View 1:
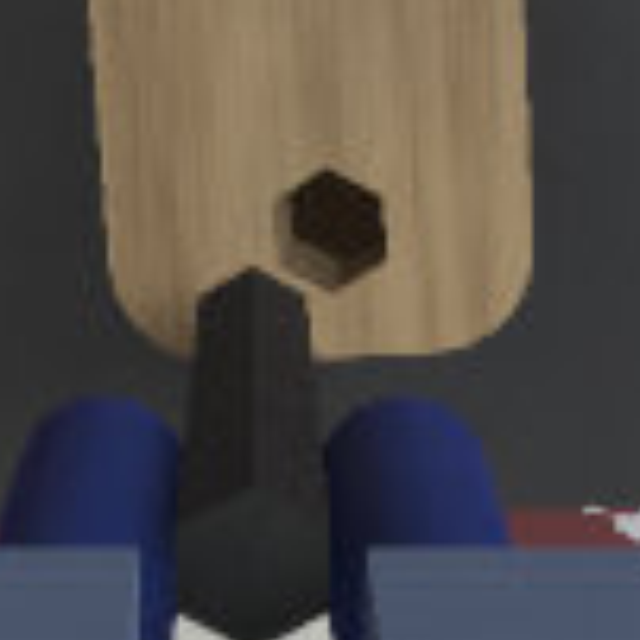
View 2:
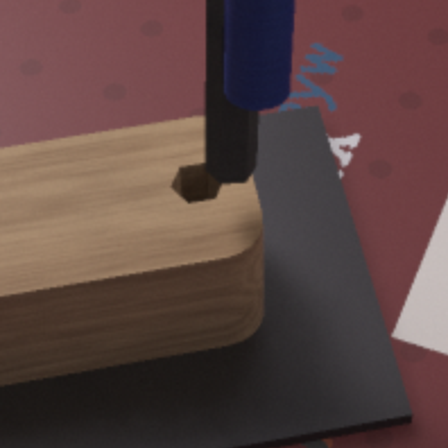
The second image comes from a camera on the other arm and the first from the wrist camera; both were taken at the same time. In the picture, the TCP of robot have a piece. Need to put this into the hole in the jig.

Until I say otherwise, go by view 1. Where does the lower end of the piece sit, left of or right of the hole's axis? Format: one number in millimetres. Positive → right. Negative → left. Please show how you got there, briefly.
Tip at (252, 325), hole at (329, 231)
Gap along the axis ≈ 9.4 mm
Pushed straight in, it lands at (265, 300)
Its miss has a component of 63.5 px left
Scale that way ≈ 12.81 px/mm
Offset = 63.5 / 12.81 = 5.0 mm
Answer: -5.0

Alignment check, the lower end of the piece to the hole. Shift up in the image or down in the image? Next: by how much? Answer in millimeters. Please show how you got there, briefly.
Tip at (252, 325), hole at (329, 231)
Gap along the axis ≈ 9.4 mm
Pushed straight in, it lands at (265, 300)
Its miss has a component of 70.5 px down in the image
Scale that way ≈ 12.63 px/mm
Offset = 70.5 / 12.63 = 5.6 mm
Answer: 5.6 mm up

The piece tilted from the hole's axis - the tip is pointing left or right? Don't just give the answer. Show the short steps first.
Tip at (252, 325)
30 mm back along its center line: (252, 456)
If it were straight, that would be at (199, 430)
The difference has a component of 52.6 px right
At about 16.52 px/mm, that's 52.6 / 16.52 = 3.2 mm
Its tail end leans asin(3.2 / 30) = 6° that way, so its tip points left
Answer: left

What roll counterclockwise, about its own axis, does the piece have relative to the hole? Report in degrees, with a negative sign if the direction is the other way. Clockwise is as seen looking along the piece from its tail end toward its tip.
-4

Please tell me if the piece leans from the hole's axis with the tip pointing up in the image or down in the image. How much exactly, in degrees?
3° up

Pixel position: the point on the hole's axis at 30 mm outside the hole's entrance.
(295, 309)

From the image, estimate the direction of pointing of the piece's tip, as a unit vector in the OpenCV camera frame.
[0.00, -0.24, 0.97]

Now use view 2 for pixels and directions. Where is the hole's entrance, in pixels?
(197, 182)

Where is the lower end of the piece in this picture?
(230, 167)

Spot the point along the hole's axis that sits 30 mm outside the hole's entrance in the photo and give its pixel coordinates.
(191, 70)

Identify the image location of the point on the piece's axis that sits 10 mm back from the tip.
(231, 125)

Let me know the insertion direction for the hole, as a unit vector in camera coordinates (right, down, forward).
[0.02, 0.64, 0.77]

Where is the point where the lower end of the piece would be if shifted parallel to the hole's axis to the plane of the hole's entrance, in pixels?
(231, 200)

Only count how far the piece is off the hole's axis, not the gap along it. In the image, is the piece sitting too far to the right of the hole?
Yes

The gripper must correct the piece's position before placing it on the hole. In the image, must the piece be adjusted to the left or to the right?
To the left
